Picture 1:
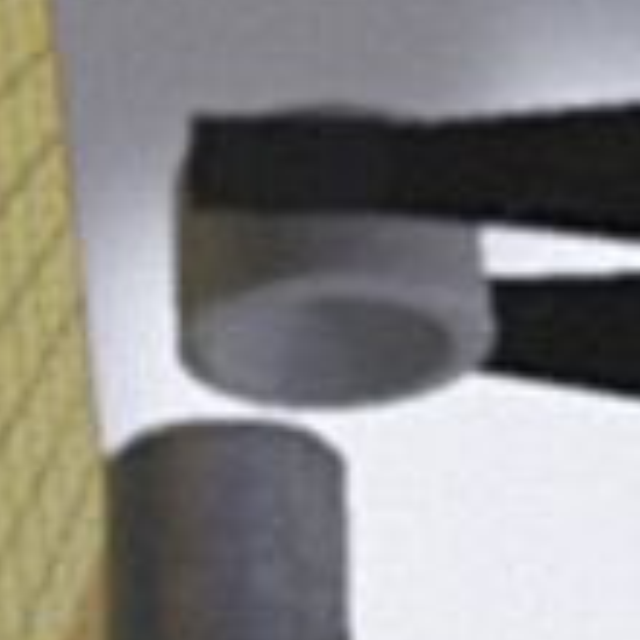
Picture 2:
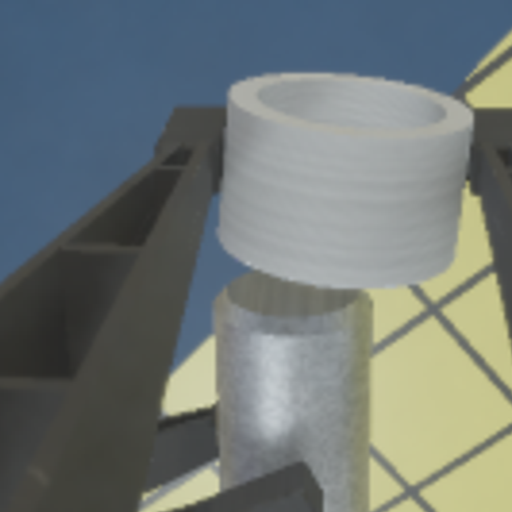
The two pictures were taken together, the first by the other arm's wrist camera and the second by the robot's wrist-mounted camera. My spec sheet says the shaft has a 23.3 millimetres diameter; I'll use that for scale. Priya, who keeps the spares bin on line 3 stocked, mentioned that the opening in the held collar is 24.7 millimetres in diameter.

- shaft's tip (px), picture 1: (226, 445)
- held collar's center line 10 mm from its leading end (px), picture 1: (328, 263)

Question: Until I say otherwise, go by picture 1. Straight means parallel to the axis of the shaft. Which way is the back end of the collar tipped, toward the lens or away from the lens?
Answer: Away from the lens

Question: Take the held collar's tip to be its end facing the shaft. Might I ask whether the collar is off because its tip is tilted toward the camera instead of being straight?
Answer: Yes

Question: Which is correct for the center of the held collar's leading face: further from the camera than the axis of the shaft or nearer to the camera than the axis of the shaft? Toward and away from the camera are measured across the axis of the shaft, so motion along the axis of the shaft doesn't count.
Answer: further

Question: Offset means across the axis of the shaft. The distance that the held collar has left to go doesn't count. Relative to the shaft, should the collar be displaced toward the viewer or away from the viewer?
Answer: Toward the viewer
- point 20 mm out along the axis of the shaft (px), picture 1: (224, 250)
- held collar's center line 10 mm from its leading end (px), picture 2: (344, 172)

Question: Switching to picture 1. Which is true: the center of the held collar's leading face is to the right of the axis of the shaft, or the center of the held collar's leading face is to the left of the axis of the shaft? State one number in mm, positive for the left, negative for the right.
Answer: -11

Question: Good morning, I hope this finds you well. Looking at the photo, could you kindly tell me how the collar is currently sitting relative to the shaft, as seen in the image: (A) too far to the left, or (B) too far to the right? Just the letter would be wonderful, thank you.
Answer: B
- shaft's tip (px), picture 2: (293, 290)
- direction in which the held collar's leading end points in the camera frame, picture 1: [0.01, 0.95, -0.30]
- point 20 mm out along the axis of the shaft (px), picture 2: (292, 158)
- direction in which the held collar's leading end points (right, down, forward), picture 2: [-0.09, 0.97, 0.22]
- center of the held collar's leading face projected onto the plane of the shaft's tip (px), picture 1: (335, 463)
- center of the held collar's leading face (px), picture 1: (332, 352)
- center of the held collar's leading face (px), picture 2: (336, 243)
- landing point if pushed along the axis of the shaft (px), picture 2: (336, 321)
